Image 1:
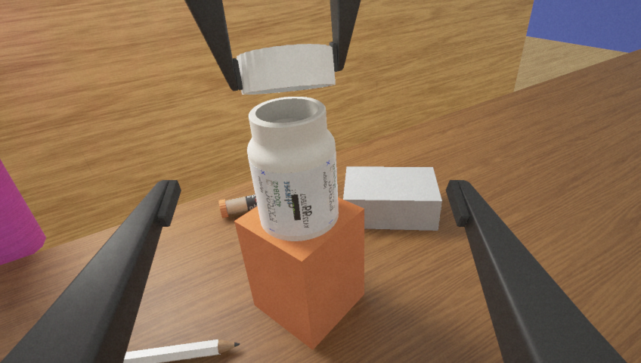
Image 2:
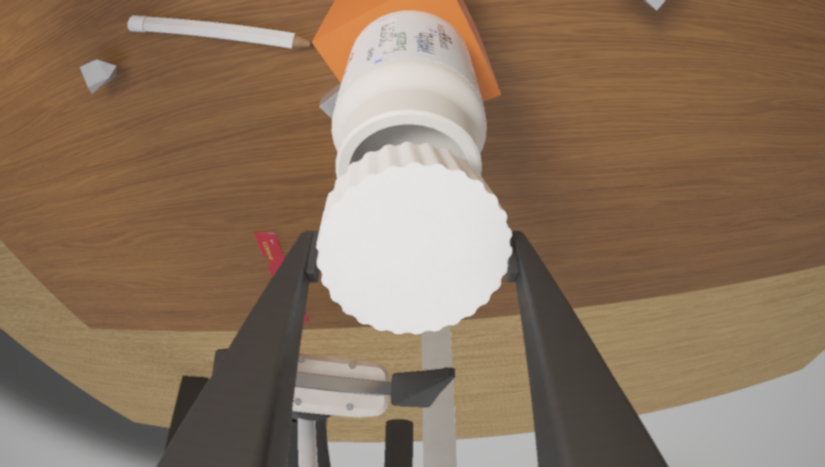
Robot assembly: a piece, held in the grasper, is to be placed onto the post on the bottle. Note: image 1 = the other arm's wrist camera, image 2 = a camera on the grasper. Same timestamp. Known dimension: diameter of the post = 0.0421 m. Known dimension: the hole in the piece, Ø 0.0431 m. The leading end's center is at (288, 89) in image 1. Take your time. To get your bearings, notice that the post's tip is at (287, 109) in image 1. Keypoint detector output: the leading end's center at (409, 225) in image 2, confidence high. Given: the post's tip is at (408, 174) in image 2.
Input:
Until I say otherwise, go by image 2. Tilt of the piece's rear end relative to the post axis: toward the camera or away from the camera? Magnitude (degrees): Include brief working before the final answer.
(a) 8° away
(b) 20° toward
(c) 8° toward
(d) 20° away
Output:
Leading end at (409, 225)
10 mm back along its center line: (413, 242)
If it were straight, that would be at (409, 253)
The difference has a component of 8.8 px toward the camera
At about 2.52 px/mm, that's 8.8 / 2.52 = 3.5 mm
Its rear end leans asin(3.5 / 10) = 20° that way, so its leading end points away from the camera
=> b
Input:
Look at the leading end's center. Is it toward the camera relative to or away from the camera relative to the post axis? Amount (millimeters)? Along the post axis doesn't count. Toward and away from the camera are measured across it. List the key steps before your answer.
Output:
Image 2: leading end at (409, 225), post at (408, 174)
Image 1: leading end at (288, 89), post at (287, 109)
Let g be the gap along the axis, d the offset away from image 2's camera, and s the offset to the right in image 2
s ≈ 0.4 mm
In image 2 it looks 14.0 mm out along the axis: 0.64 g + 0.77 d = 14.0
In image 1 it looks 10.0 mm out along the axis: 0.93 g - 0.35 d + 0.09 s = 10.0
Solving: g = 13.4 mm, d = 7.1 mm
=> 7.1 mm away
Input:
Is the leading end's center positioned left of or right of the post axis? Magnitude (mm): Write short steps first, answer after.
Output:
Leading end at (409, 225), post at (408, 174)
Gap along the axis ≈ 13.4 mm
Pushed straight on, it lands at (409, 193)
Its miss has a component of 1.3 px right
Scale that way ≈ 3.43 px/mm
Offset = 1.3 / 3.43 = 0.4 mm
=> 0.4 mm right
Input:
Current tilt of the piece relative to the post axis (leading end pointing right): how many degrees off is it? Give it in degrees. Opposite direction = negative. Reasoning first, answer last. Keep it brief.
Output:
Leading end at (409, 225)
10 mm back along its center line: (413, 242)
If it were straight, that would be at (409, 253)
The difference has a component of 3.6 px right
At about 3.89 px/mm, that's 3.6 / 3.89 = 0.9 mm
Its rear end leans asin(0.9 / 10) = 5° that way, so its leading end points left
=> -5
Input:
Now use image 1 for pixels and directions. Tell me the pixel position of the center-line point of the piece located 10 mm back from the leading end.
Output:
(286, 69)
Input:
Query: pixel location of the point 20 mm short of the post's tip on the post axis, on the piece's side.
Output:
(282, 73)
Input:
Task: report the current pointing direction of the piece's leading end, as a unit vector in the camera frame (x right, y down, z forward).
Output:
[0.10, 0.97, 0.20]
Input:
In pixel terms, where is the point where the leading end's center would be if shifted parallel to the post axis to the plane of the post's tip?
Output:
(291, 114)
